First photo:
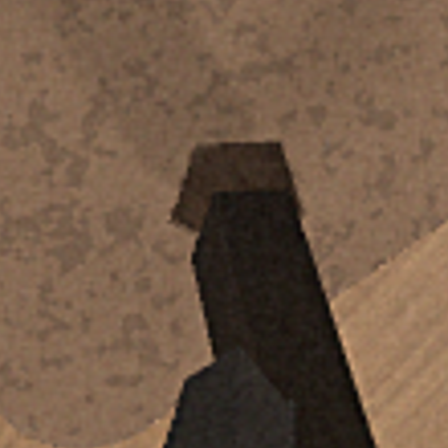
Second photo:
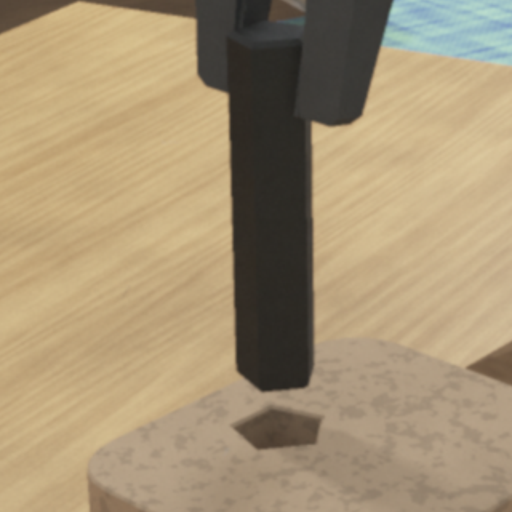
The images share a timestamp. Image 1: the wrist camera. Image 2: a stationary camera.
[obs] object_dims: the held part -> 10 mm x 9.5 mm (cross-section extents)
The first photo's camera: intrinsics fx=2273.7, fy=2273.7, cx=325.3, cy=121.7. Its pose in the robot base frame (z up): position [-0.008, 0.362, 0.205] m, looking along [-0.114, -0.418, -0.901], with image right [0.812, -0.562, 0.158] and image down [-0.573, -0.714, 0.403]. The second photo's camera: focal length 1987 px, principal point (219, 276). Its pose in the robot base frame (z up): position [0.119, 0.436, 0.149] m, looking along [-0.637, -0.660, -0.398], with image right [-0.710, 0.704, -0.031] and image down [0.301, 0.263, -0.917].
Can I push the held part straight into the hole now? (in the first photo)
Yes. It's lined up and straight, so slide it straight in.
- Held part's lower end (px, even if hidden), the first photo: (250, 233)
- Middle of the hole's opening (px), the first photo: (238, 196)
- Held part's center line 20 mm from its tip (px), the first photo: (284, 353)
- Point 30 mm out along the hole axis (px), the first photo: (289, 374)
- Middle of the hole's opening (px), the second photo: (279, 427)
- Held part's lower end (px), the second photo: (277, 377)
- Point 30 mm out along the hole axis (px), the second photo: (275, 205)
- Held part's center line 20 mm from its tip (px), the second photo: (274, 228)
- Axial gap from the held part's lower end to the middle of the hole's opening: 7 mm
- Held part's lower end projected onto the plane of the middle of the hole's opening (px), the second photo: (278, 427)
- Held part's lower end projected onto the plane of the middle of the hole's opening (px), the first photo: (239, 196)
